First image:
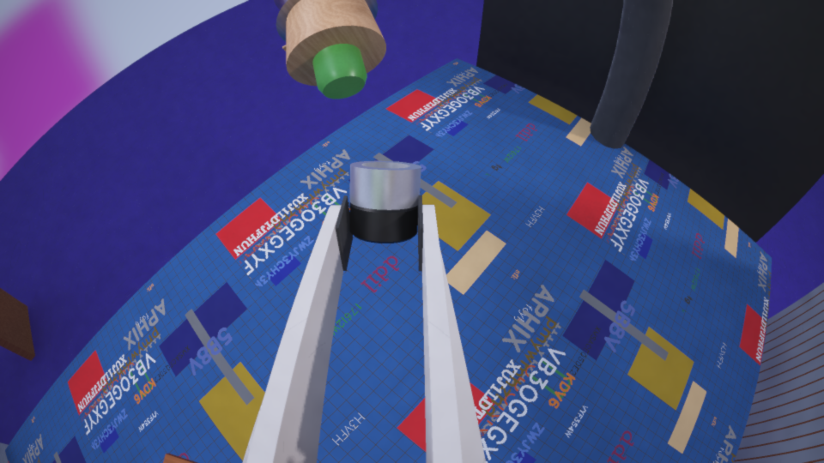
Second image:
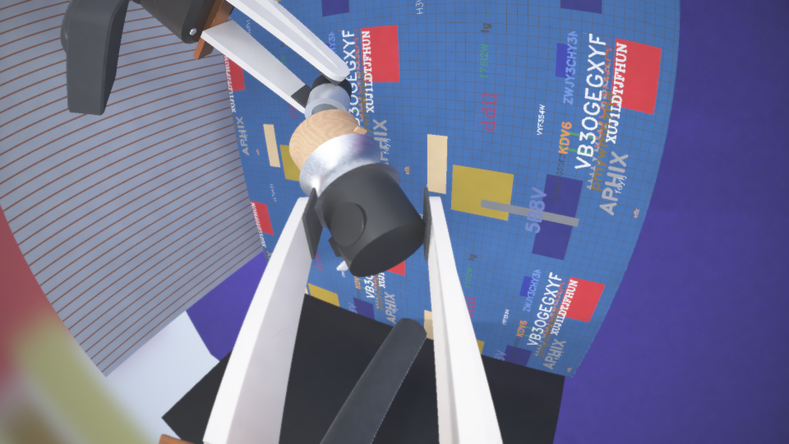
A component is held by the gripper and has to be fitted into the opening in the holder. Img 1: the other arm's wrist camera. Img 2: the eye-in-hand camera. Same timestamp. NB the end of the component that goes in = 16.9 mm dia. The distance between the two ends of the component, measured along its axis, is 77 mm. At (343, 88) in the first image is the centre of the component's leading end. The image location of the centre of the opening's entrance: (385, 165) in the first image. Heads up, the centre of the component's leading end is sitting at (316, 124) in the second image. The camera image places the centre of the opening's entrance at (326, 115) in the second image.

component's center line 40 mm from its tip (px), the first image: (324, 5)
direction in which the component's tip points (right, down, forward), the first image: [0.27, 0.96, -0.08]
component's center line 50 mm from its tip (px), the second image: (358, 198)
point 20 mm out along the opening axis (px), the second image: (321, 139)
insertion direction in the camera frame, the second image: [0.01, -0.87, 0.50]
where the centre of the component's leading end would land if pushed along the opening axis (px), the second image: (324, 91)
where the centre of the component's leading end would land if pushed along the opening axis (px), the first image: (341, 167)

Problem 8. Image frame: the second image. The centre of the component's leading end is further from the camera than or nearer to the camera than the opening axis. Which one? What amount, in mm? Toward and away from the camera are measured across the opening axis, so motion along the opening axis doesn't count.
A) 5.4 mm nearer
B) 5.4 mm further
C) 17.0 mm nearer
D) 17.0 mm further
C

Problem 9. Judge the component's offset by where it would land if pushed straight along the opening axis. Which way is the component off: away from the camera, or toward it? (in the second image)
toward

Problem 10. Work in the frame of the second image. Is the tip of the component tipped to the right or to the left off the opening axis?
left

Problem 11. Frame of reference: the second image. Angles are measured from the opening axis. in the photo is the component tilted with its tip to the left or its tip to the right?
left

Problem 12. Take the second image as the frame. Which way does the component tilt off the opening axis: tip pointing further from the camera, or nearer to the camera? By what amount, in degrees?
further, 10 deg

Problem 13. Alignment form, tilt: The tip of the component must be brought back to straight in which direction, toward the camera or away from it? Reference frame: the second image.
The tip must be brought back 10° toward the camera.

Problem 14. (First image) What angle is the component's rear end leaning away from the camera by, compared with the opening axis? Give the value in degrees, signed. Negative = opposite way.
25

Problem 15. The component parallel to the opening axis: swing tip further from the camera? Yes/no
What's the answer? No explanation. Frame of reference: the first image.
yes
